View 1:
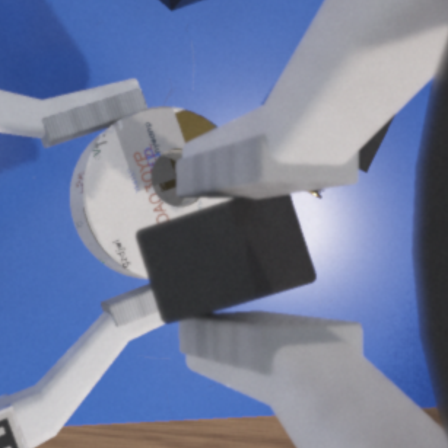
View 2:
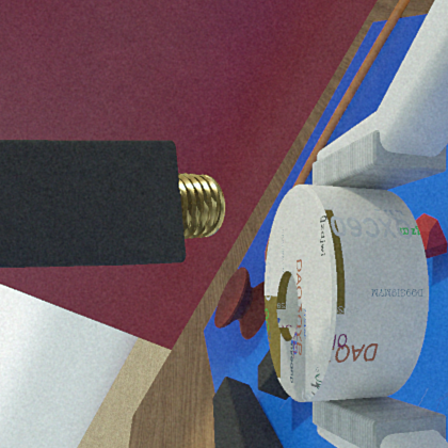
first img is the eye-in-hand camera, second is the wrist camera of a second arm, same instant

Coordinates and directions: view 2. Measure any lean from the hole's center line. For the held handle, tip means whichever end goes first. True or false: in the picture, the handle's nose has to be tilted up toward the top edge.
False
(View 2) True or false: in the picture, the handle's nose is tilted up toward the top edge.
True
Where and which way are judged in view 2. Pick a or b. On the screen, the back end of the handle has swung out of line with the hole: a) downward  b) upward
a
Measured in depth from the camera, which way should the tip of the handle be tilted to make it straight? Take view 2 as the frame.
Toward the camera
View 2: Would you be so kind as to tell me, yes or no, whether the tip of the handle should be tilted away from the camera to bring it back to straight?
No
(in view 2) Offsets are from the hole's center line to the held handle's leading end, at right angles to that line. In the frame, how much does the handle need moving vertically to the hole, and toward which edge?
24.5 mm, toward the bottom edge
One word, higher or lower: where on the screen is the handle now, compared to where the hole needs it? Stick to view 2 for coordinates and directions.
higher
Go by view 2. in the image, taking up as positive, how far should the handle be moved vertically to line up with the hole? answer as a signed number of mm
-24.5 mm
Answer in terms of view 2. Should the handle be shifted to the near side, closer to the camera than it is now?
Yes
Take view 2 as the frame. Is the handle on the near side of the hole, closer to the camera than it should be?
No
